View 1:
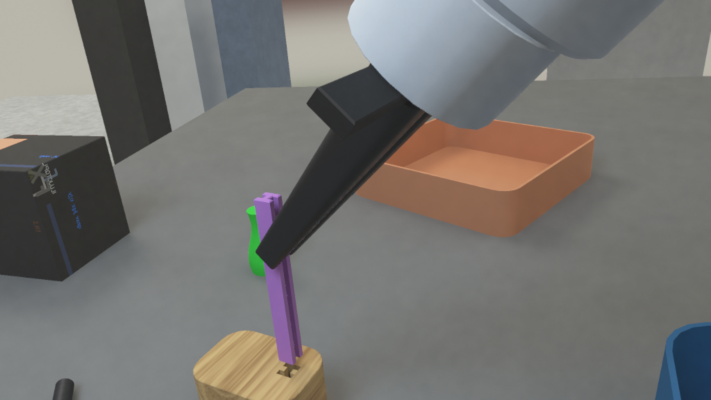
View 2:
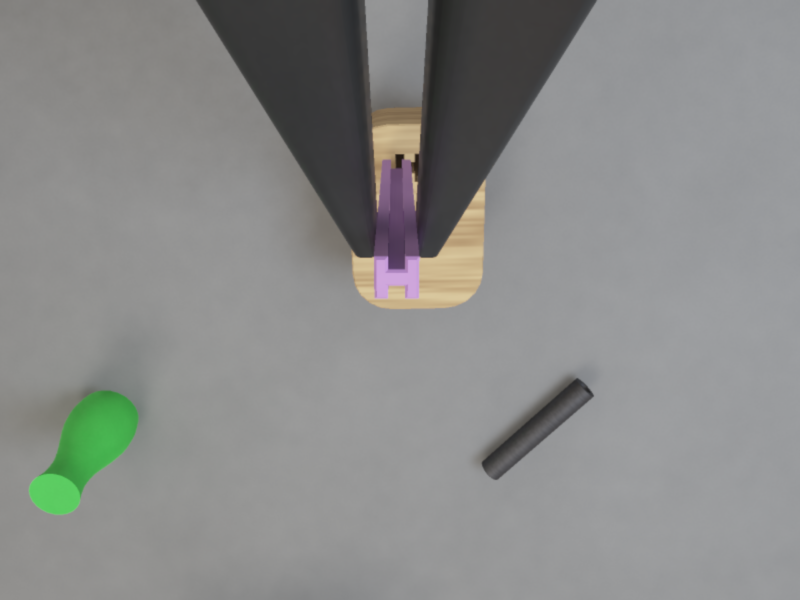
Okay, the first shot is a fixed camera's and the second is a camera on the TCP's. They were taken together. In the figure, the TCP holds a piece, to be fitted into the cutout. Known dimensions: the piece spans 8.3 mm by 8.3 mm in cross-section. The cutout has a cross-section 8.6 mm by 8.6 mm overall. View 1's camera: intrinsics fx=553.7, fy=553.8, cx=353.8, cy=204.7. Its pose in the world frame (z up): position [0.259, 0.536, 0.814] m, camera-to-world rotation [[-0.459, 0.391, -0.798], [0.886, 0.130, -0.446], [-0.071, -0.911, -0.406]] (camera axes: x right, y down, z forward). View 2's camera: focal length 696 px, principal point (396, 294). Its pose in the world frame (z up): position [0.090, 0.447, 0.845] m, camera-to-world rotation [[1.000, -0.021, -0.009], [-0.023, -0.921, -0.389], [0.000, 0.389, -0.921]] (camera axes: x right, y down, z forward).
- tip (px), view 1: (291, 358)
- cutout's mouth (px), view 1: (288, 370)
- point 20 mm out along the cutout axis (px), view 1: (283, 335)
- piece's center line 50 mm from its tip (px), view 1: (278, 268)
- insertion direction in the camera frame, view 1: [0.07, 0.91, 0.41]
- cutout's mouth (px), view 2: (409, 168)
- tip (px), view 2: (396, 173)
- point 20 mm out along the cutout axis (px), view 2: (410, 184)
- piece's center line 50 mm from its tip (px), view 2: (396, 222)
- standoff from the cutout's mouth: 3.8 mm
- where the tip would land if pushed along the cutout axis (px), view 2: (396, 170)
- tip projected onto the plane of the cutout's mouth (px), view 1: (292, 364)
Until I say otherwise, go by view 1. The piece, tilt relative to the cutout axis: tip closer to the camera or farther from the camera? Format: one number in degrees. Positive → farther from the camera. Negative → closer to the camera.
0
